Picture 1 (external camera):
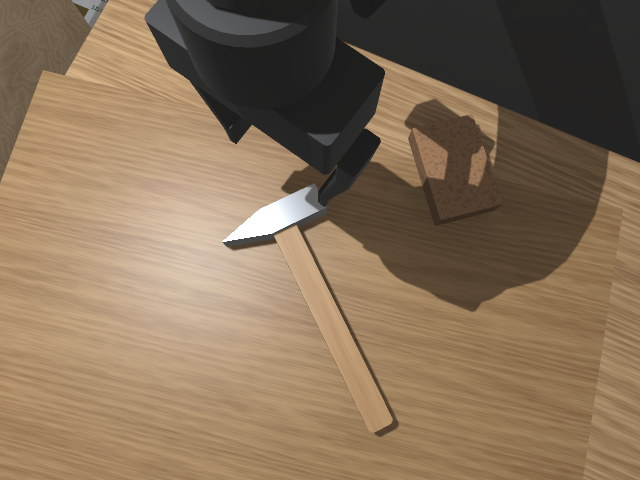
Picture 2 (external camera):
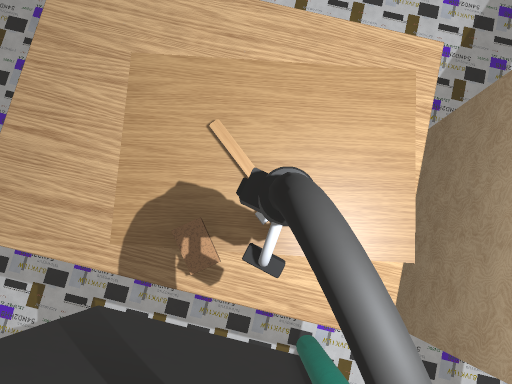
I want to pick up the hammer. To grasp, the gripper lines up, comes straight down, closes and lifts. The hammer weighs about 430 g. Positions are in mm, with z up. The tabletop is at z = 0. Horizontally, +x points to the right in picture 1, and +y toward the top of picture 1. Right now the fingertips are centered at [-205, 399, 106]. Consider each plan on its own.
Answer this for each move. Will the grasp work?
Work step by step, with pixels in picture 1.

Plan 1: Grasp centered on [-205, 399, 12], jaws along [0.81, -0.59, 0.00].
Open fingertips: [257, 172] and [324, 220]
Their height above the table: 12 mm
Way in: clear.
The fingers overlap it by 13 mm from their tips.
Width at the pads: 31 mm
Once gripped, the pads press on it head-on.
Weight: about 430 g
Center of mass: [287, 229], 27 mm horizontally from the middle of where it's gripped
The pads can hold that.
Answer: Yes.

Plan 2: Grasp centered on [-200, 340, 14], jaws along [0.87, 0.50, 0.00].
Open fingertips: [258, 279] and [333, 236]
Their height above the table: 14 mm
Way in: clear.
The fingers overlap it by 5 mm from their tips.
Width at the pads: 24 mm
Once gripped, the pads press on it head-on.
Weight: about 430 g
Center of mass: [287, 229], 28 mm horizontally from the middle of where it's gripped
The pads can hold that.
Answer: Yes.
